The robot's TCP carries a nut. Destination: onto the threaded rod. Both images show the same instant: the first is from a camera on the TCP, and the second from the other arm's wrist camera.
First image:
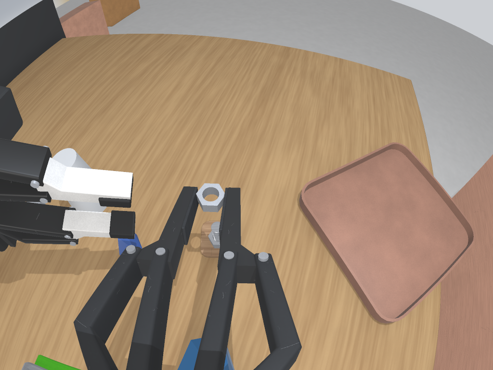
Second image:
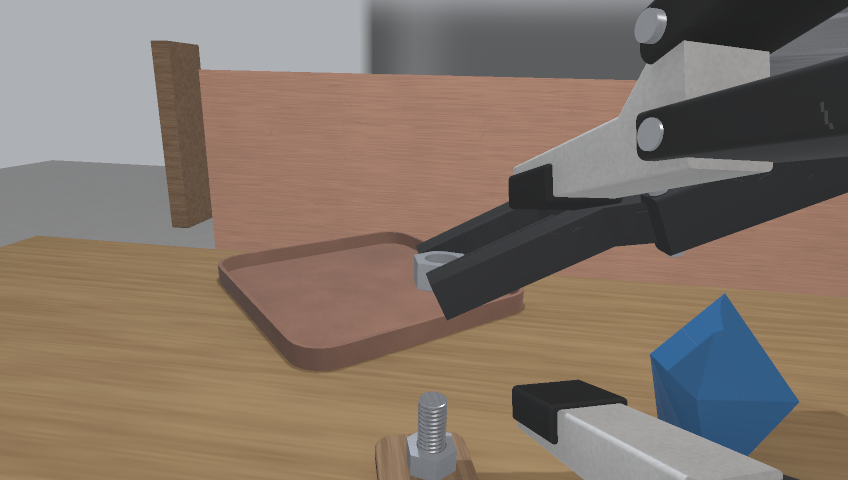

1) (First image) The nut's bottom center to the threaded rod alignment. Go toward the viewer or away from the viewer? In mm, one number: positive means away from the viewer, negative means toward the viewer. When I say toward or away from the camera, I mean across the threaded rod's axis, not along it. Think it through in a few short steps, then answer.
The first image: bottom at (211, 201), threaded rod at (217, 226)
The second image: bottom at (440, 284), threaded rod at (433, 398)
Let g be the gap along the axis, d the offset away from the first image's camera, and s the offset to the right in the first image
s ≈ -0.2 mm
In the first image it looks 16.9 mm out along the axis: 0.43 g + 0.9 d = 16.9
In the second image it looks 34.6 mm out along the axis: 0.83 g - 0.23 d + 0.51 s = 34.6
Solving: g = 41.5 mm, d = -1.1 mm
=> +1.1
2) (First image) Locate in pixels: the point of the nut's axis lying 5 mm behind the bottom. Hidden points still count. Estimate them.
(211, 197)
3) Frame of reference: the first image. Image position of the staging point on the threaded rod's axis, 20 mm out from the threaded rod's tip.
(214, 215)
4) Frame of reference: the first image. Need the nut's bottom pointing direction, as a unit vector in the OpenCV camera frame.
[-0.05, 0.56, 0.83]
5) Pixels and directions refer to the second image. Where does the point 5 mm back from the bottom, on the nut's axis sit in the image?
(441, 269)
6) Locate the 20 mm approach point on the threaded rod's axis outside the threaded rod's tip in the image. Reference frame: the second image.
(434, 345)
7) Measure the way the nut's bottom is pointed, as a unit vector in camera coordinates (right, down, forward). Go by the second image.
[-0.02, 0.97, 0.25]
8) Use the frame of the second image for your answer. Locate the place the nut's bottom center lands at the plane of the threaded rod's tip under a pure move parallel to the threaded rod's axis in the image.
(436, 398)
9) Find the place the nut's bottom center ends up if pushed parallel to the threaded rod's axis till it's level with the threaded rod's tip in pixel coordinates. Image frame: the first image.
(217, 228)
